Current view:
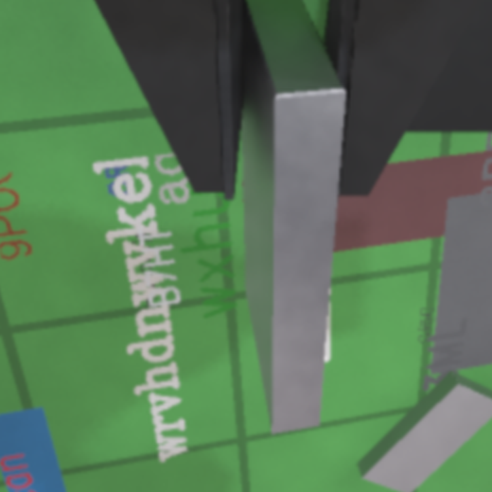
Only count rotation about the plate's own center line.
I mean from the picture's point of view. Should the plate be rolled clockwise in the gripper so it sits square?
yes
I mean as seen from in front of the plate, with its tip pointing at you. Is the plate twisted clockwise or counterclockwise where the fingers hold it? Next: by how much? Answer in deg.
11° clockwise
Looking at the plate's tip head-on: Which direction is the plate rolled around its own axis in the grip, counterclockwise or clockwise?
clockwise
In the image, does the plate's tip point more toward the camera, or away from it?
away
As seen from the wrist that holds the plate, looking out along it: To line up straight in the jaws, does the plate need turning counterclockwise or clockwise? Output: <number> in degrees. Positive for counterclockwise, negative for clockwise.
-11
